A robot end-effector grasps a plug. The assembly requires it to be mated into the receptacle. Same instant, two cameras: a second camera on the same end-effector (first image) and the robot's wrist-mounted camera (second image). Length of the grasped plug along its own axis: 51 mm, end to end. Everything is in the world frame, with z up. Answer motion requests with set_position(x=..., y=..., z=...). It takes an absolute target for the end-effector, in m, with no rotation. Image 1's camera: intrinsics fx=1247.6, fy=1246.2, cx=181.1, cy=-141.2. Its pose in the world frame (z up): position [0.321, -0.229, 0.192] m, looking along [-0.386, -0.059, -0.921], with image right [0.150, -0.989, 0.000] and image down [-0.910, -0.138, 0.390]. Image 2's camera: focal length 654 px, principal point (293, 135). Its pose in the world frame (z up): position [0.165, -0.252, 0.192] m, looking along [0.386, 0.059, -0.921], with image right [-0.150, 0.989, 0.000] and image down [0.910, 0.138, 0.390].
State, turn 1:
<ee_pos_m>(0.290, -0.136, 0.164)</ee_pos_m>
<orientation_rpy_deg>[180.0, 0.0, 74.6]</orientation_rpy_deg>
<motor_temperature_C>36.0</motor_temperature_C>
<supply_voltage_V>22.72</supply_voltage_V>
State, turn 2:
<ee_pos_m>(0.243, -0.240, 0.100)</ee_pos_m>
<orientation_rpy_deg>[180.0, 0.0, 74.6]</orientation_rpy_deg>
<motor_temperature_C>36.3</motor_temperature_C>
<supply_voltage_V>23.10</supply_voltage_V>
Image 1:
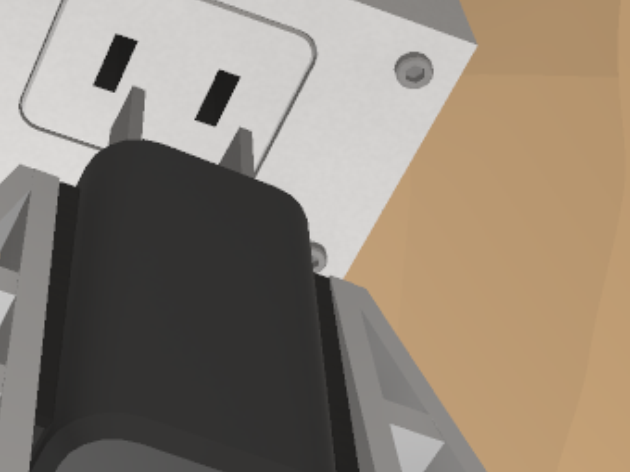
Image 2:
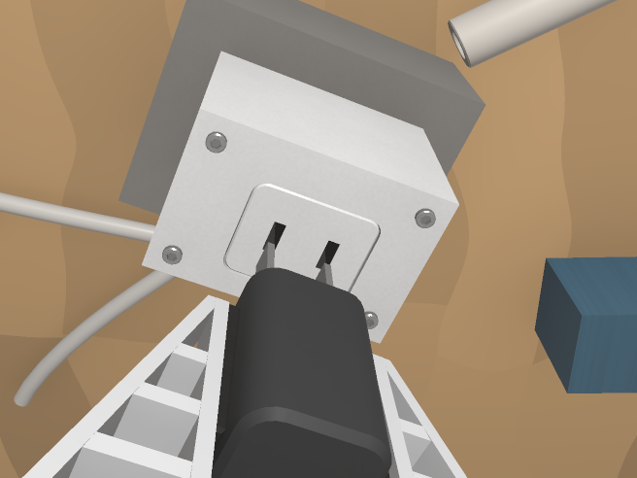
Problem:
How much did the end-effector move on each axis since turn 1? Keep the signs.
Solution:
(-0.047, -0.104, -0.064)

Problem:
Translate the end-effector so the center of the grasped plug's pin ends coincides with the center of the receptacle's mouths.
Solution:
set_position(x=0.244, y=-0.238, z=0.092)

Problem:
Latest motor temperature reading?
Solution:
36.3 C

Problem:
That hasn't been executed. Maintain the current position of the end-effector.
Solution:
set_position(x=0.243, y=-0.240, z=0.100)
